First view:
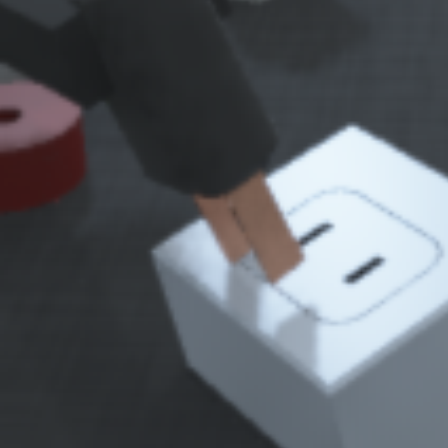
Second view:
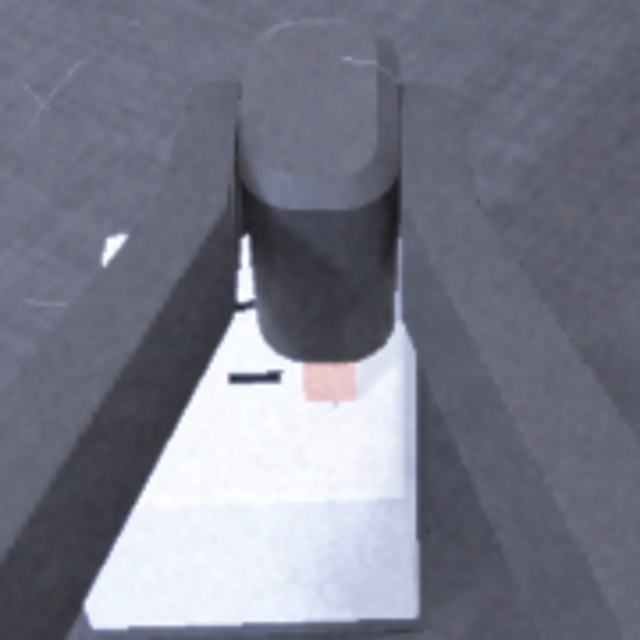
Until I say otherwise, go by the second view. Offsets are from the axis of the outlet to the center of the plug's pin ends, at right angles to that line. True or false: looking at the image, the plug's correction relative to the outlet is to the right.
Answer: False
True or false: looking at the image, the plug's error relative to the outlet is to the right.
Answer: True
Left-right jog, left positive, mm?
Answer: 8.7 mm
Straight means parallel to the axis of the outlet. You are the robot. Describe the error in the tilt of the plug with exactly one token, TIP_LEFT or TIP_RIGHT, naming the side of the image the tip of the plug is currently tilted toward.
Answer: TIP_LEFT
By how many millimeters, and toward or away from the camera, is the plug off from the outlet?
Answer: 6.0 mm toward the camera.
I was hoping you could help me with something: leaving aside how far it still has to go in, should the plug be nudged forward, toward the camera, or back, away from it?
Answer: back
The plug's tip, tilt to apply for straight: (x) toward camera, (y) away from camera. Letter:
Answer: x
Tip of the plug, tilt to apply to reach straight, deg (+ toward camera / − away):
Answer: 14.9°
